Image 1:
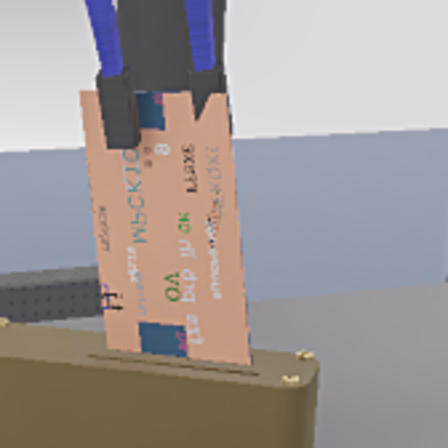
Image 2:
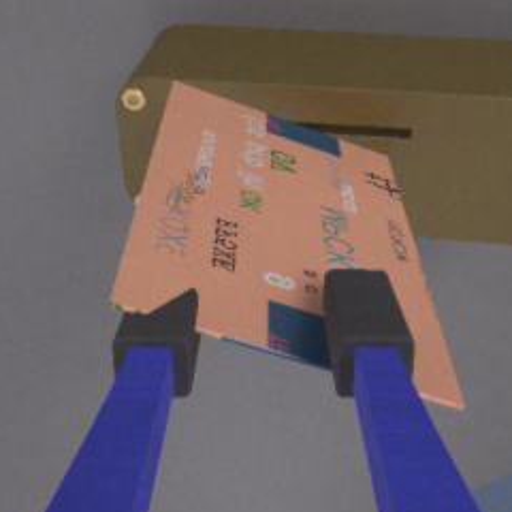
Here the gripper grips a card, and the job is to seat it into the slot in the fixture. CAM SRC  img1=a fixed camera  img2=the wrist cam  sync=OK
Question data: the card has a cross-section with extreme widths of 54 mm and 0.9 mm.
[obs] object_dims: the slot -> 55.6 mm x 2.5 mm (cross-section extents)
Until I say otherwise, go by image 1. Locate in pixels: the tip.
[178, 356]
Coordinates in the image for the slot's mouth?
[172, 365]
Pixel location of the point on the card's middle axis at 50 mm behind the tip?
[163, 205]
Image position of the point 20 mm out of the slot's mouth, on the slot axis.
[175, 304]
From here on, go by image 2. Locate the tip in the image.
[282, 120]
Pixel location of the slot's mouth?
[295, 127]
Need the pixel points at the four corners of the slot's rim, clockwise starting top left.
[182, 115], [411, 130], [410, 139], [183, 125]
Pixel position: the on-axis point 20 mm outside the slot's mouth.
[285, 169]
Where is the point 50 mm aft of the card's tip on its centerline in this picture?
[288, 229]
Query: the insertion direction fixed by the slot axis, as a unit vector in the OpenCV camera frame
[0.13, -0.58, 0.80]
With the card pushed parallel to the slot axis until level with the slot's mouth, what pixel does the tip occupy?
[284, 113]
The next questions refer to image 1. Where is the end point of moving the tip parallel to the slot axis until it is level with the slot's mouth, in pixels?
[177, 368]
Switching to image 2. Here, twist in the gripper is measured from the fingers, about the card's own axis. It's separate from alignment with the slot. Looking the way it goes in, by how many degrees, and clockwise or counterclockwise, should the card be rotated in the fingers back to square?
It should be rotated 20.5° counterclockwise back to square.
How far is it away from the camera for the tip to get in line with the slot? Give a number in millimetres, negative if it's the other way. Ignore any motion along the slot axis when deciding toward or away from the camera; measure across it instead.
3.2
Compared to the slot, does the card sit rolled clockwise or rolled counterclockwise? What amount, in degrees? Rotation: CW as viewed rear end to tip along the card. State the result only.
Clockwise, 20.5 deg
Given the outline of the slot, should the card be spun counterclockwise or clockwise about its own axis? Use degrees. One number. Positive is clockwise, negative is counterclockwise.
-20.5
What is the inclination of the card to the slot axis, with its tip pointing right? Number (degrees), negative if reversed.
-6.8
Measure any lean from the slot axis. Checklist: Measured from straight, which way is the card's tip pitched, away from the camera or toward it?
The tip is pitched 6.0° away from the camera.
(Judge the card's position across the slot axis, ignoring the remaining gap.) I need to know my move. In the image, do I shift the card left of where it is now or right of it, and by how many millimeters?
Right of it, 3.2 mm
